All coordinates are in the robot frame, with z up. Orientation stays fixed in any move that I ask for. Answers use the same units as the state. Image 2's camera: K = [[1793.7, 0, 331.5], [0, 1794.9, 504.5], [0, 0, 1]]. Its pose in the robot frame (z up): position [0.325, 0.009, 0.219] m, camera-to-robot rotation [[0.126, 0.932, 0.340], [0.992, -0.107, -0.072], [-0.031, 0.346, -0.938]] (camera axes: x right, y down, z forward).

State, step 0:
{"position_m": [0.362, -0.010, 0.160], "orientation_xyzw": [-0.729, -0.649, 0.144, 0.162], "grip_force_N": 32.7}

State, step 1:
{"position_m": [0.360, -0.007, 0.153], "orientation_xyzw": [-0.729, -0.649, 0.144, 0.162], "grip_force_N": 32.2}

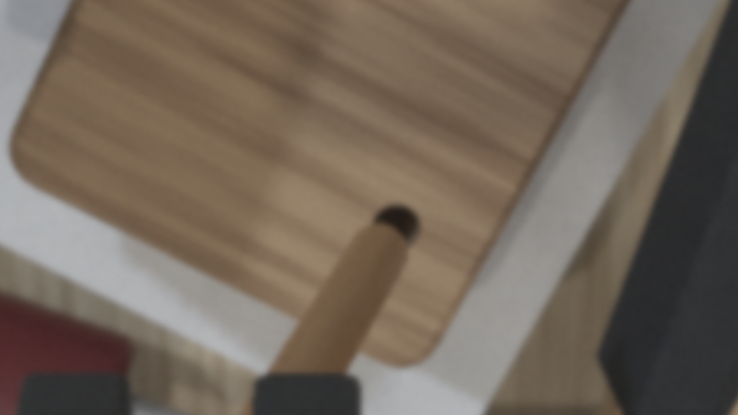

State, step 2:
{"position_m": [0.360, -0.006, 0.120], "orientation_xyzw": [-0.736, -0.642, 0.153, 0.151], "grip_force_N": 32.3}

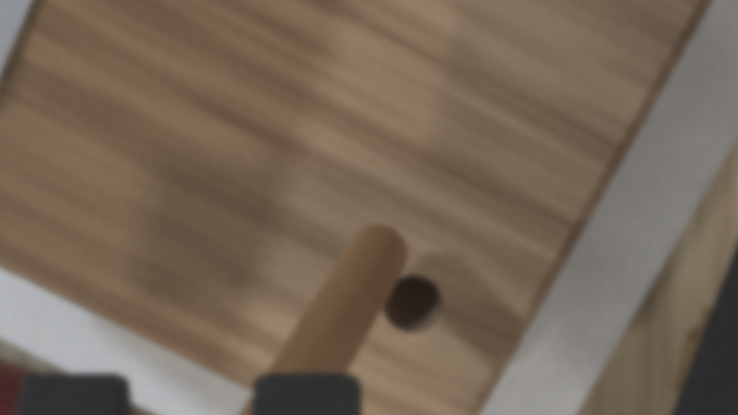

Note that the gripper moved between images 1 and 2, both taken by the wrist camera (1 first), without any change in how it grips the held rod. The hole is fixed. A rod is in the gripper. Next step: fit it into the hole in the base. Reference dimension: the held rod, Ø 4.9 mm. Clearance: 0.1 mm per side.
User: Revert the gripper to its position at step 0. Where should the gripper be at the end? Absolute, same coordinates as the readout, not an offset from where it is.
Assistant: [0.362, -0.010, 0.160]

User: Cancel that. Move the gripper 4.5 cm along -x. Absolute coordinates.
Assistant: [0.315, -0.006, 0.120]

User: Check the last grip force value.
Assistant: 32.3 N
